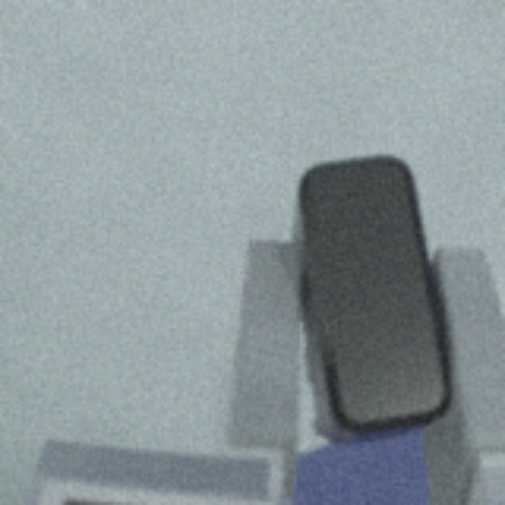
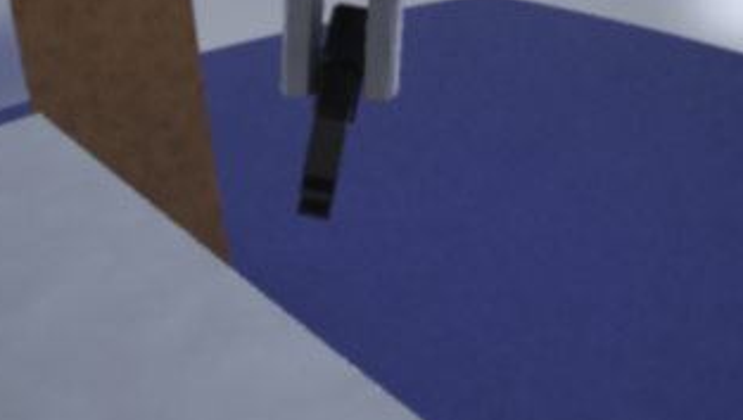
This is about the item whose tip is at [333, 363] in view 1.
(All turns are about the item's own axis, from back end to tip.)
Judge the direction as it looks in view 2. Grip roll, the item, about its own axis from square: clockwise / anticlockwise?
Clockwise

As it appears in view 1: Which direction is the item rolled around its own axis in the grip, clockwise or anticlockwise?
Anticlockwise
